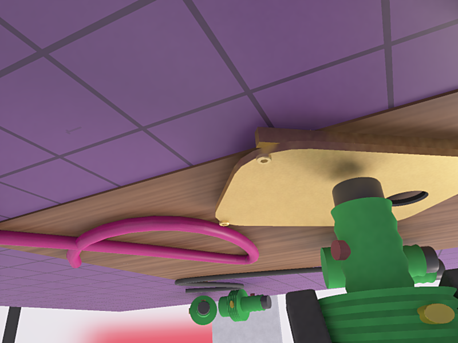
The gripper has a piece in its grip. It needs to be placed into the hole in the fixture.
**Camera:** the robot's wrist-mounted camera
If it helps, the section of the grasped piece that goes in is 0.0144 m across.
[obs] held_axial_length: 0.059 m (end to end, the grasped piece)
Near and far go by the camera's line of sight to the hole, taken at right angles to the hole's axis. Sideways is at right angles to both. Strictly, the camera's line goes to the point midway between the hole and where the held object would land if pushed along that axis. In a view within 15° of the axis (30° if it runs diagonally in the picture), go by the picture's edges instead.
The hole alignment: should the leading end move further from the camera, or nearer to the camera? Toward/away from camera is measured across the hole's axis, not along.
Further
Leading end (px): (355, 186)
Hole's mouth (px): (404, 199)
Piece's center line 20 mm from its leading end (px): (370, 251)
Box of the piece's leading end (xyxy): [332, 176, 378, 195]
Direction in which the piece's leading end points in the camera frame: [-0.04, -0.89, 0.45]
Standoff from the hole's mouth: 3 mm
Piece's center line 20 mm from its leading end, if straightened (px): (371, 251)
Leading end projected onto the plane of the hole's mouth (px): (353, 176)
